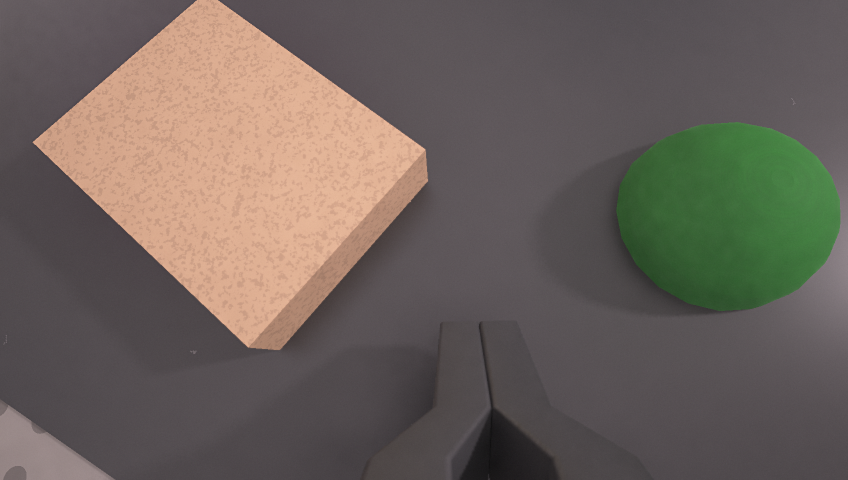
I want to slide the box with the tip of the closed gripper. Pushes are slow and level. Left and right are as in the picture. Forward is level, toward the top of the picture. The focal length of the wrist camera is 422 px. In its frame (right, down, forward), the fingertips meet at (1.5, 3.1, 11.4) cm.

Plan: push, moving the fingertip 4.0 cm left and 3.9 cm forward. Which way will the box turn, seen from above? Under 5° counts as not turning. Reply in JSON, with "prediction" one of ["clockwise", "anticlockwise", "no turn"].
{"prediction": "no turn"}
